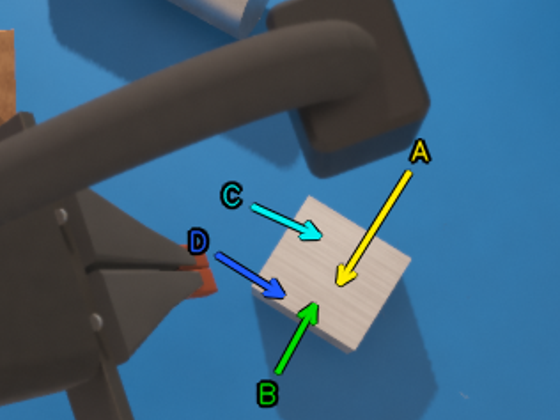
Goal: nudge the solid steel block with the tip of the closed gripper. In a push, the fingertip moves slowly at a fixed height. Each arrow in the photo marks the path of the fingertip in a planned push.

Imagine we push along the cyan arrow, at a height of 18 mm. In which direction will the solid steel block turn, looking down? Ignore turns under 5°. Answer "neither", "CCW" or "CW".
CW
